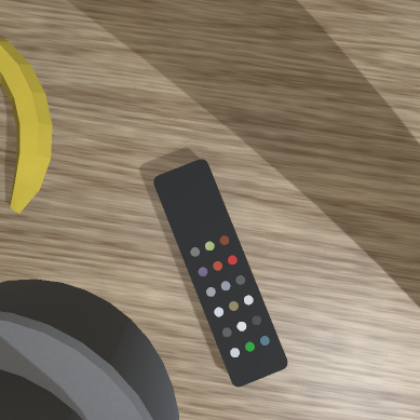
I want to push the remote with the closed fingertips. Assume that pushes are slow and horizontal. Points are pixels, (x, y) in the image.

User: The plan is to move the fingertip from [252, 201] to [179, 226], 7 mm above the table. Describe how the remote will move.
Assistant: It slides, and turns counterclockwise by about 25° (seen from above).

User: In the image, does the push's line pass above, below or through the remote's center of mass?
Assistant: Above it

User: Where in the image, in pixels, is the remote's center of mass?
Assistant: [218, 269]

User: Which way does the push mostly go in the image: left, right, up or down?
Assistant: left
